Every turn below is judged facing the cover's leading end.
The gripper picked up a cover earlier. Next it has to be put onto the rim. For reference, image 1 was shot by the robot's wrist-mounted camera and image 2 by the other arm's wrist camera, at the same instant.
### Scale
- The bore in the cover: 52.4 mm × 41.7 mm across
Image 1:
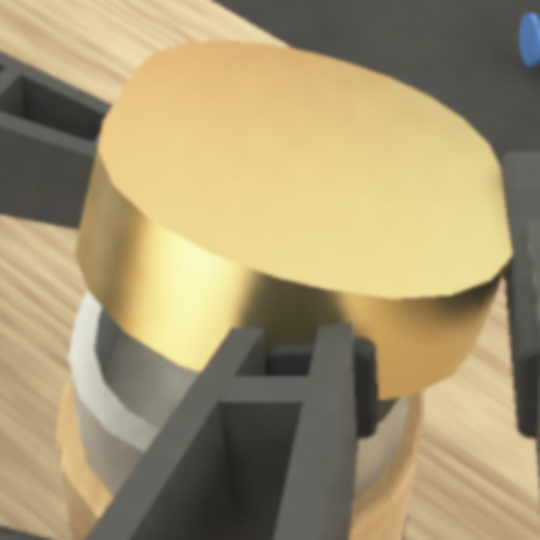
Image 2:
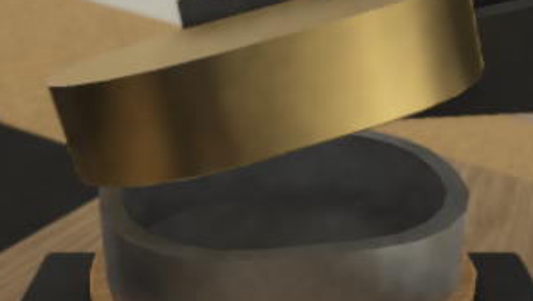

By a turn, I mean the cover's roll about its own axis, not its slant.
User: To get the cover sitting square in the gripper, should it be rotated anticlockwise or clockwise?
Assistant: anticlockwise

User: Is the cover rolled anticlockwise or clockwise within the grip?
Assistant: clockwise
